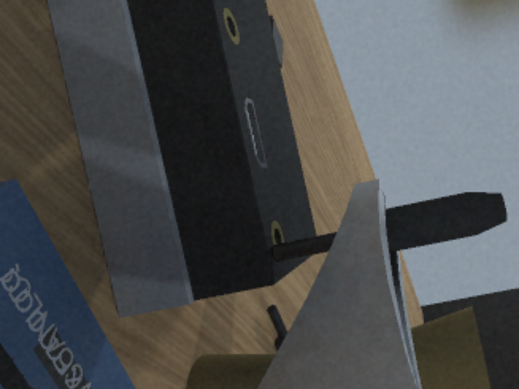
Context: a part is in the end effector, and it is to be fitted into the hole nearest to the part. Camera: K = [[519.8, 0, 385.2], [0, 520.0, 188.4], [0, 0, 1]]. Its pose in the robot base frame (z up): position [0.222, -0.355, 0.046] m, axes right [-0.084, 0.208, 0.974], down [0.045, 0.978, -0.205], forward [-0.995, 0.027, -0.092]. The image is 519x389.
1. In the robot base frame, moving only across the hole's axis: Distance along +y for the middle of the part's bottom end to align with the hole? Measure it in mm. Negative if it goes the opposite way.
-2.9
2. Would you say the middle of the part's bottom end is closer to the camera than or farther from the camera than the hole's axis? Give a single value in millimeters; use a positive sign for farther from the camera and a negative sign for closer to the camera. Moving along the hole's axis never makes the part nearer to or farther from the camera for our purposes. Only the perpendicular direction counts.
-5.8
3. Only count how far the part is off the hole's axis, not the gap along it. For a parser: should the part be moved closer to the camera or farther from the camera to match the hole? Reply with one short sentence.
It should be moved farther from the camera.
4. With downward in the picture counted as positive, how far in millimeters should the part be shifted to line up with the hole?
-3.4 mm
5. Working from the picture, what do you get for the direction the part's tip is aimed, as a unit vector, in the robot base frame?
[0.00, 0.00, -1.00]
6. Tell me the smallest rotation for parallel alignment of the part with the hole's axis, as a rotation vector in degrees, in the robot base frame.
[0, 0, 0]
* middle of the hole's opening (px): (277, 237)
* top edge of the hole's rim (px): (275, 228)
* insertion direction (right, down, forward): [-0.97, 0.20, 0.09]
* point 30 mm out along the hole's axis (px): (400, 212)
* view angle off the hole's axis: 72°
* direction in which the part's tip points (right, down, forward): [-0.97, 0.20, 0.09]
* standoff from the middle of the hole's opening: 0.2 mm
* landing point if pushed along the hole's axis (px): (272, 253)
